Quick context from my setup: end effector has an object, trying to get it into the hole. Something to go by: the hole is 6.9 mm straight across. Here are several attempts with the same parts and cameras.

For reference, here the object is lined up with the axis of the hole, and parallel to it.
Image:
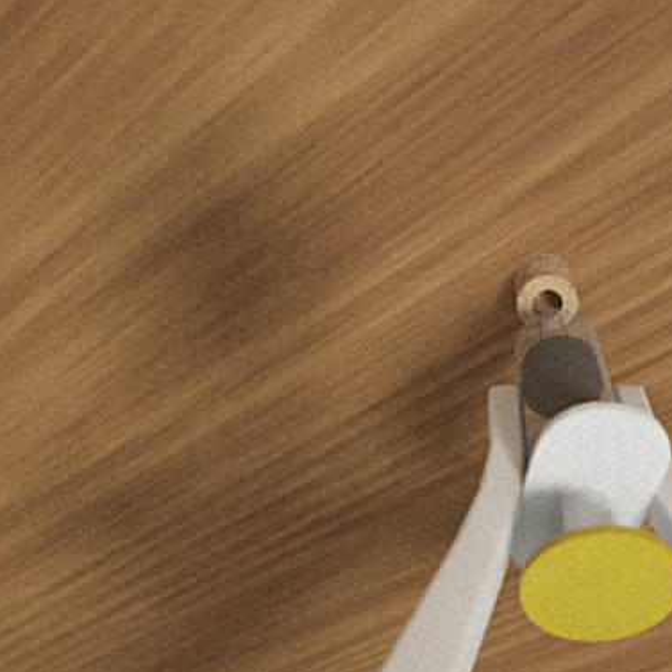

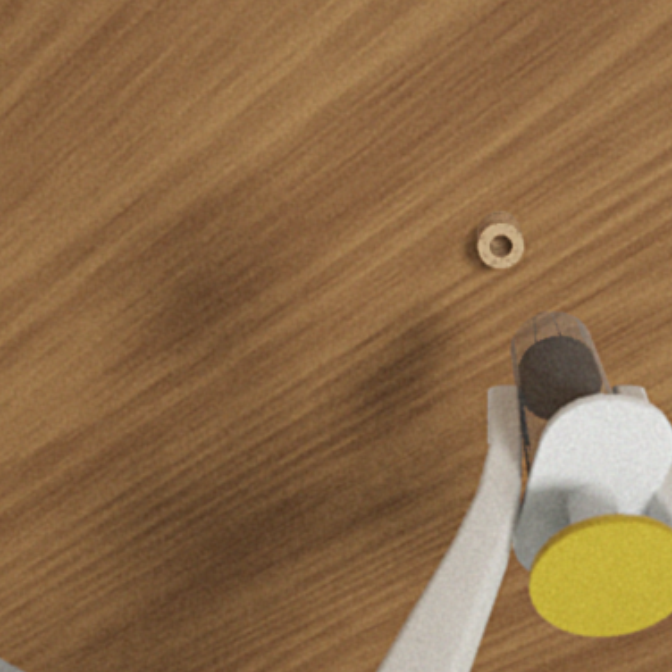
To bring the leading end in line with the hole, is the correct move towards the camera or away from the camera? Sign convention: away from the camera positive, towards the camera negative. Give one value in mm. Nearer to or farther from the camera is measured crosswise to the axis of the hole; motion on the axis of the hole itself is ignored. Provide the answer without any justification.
2
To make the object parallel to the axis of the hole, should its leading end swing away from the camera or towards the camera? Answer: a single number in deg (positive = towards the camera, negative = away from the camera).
0.0
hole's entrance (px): [501, 246]
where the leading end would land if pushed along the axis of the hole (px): [521, 235]

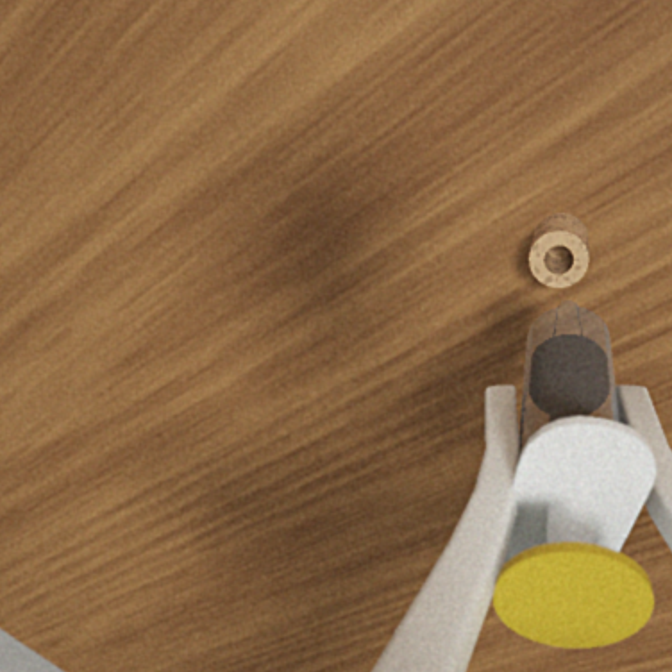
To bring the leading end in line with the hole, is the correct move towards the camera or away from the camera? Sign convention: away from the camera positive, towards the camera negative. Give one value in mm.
-5
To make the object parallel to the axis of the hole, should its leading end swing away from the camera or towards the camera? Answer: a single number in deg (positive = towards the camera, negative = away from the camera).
-3.7
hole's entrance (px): [558, 260]
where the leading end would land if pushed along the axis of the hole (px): [568, 280]

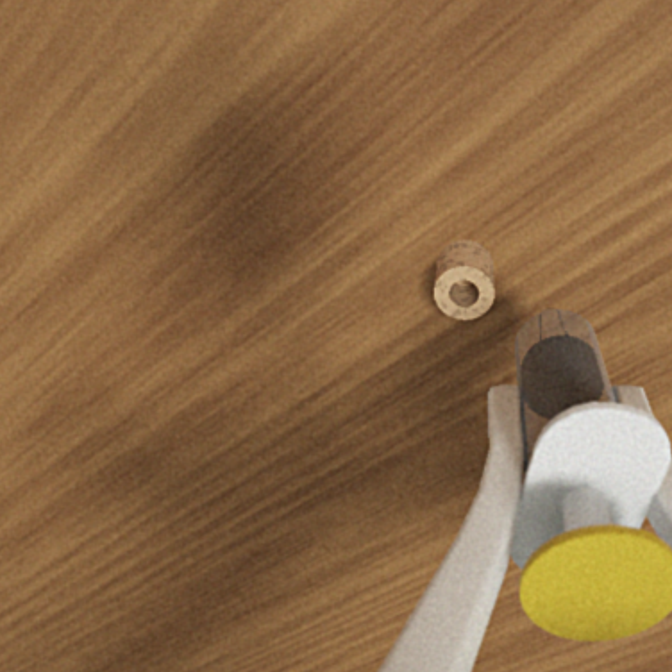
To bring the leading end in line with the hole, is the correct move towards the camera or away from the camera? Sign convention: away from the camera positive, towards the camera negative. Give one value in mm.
-2
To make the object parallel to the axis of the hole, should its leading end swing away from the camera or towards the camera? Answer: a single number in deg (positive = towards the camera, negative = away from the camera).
5.4
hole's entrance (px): [464, 293]
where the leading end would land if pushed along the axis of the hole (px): [546, 295]

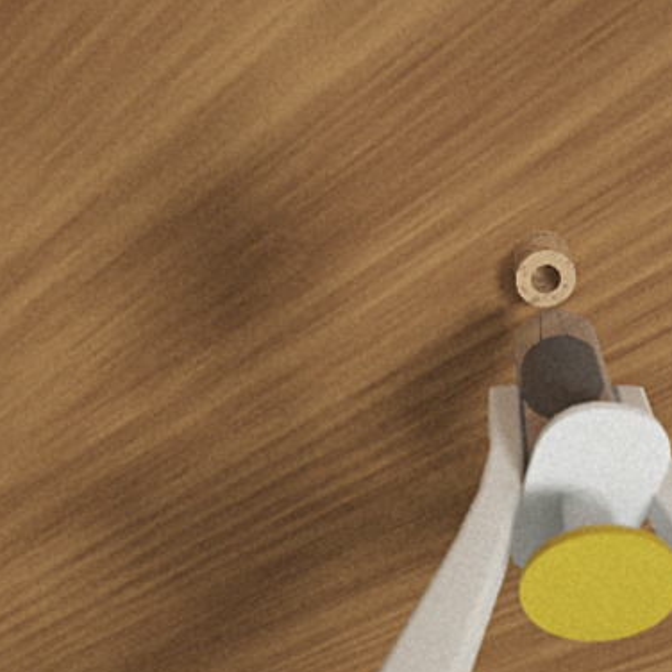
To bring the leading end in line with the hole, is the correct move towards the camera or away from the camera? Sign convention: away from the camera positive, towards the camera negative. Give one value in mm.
-4
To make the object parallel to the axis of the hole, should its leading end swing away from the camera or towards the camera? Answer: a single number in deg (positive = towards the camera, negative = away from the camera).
0.1
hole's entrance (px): [546, 279]
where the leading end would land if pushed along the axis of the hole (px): [545, 294]

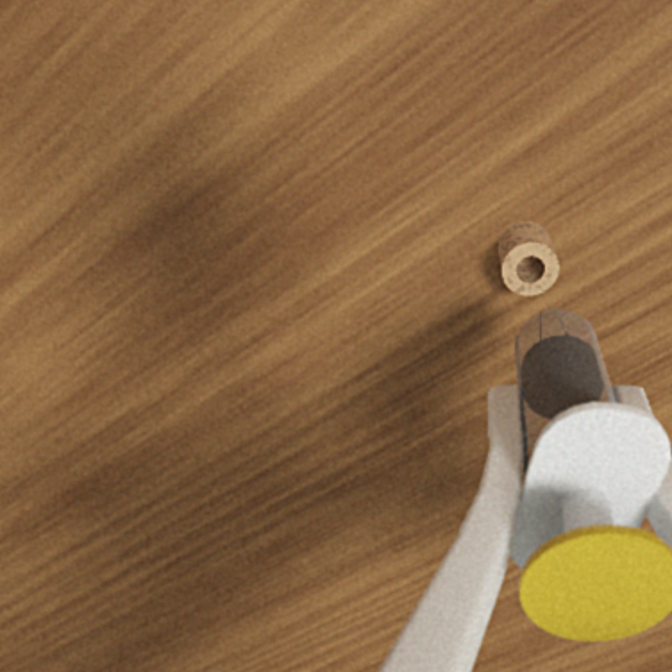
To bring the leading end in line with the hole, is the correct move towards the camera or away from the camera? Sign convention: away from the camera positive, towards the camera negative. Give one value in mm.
-3
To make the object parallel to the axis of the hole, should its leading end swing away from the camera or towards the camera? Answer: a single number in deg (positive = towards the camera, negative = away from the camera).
3.3
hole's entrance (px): [530, 269]
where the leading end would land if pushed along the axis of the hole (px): [539, 277]

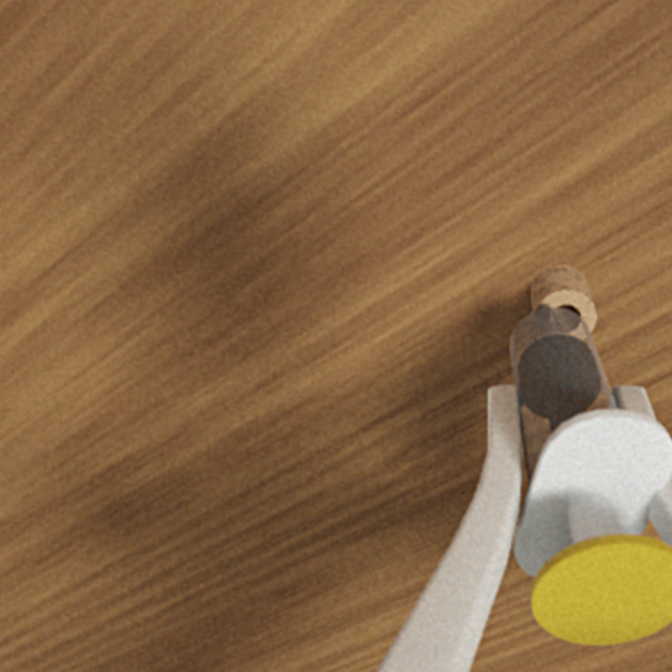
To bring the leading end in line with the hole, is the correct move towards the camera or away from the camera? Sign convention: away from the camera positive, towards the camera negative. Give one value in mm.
3
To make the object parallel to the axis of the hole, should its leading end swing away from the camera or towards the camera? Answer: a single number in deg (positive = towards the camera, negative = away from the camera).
-0.7
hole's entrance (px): [565, 318]
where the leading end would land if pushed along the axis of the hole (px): [542, 312]

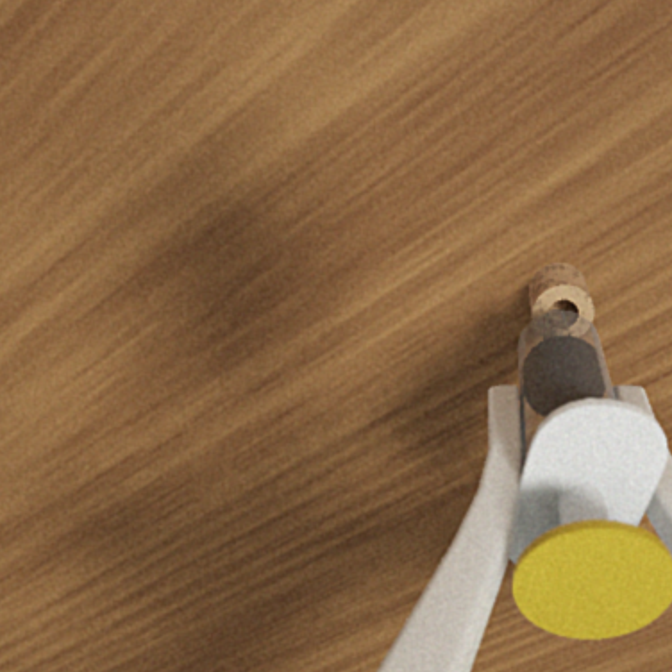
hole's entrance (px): [563, 314]
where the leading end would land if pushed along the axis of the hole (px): [553, 314]
